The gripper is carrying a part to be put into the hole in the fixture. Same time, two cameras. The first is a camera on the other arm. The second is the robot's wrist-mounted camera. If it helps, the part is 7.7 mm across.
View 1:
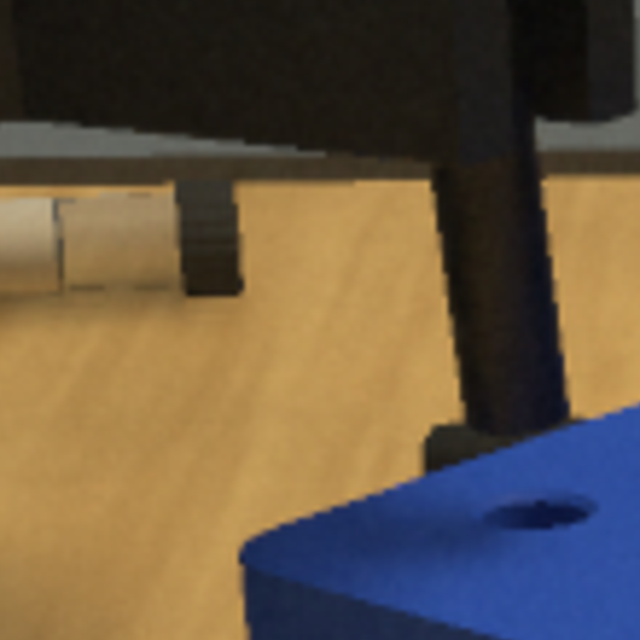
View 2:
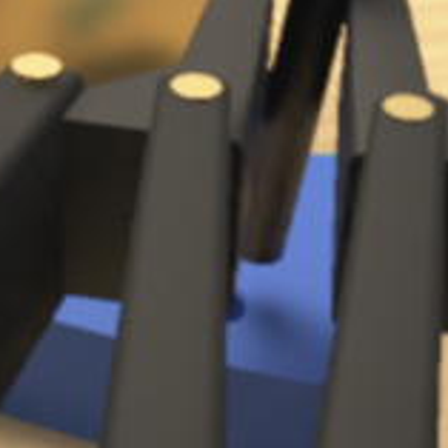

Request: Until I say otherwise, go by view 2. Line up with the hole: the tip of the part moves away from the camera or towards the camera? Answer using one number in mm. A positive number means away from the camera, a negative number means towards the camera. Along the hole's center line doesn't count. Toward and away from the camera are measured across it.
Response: -2.0
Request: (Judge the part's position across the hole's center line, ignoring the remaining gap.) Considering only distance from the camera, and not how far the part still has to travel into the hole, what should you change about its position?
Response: Move it closer to the camera
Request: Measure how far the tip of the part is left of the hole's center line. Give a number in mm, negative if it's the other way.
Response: -4.7
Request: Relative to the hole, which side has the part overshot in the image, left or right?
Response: Right
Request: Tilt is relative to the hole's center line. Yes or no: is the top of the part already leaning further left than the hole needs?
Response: no
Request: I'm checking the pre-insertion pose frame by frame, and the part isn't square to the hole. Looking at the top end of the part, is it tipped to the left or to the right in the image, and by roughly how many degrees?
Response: To the right, about 7°
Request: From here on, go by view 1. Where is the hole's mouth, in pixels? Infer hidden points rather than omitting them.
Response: [534, 509]
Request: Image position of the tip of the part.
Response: [517, 415]
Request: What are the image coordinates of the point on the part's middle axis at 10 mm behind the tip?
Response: [499, 283]
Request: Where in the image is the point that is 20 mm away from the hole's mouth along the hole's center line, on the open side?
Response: [518, 245]
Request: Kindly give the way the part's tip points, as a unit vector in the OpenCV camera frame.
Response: [0.05, 0.85, 0.52]
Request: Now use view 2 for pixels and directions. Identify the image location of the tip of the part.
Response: [256, 248]
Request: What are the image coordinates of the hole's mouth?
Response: [217, 302]
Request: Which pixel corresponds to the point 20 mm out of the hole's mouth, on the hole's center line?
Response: [227, 185]
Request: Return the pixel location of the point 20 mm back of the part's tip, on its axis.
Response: [286, 128]
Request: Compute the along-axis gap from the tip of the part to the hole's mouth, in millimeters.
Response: 8.8
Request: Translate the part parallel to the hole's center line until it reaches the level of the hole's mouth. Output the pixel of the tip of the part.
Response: [251, 297]
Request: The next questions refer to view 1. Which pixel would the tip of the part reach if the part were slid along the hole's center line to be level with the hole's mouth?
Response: [524, 531]
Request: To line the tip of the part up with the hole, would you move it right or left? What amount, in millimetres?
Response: 0.8 mm right
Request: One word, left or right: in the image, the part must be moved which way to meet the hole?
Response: right
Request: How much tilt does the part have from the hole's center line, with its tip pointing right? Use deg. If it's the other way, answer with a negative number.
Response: +4
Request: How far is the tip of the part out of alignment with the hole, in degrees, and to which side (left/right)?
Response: 4 degrees, right
